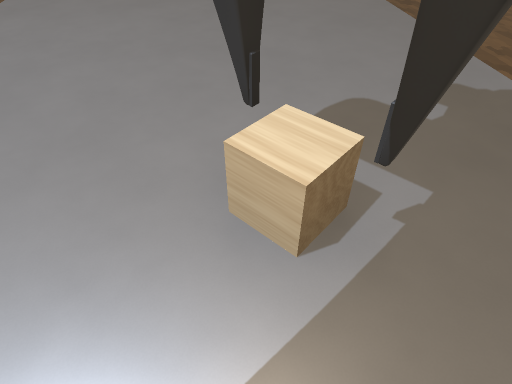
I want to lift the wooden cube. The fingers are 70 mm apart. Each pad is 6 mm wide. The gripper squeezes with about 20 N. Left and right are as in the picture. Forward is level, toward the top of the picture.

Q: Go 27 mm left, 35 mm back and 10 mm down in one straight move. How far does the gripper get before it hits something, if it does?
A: All the way
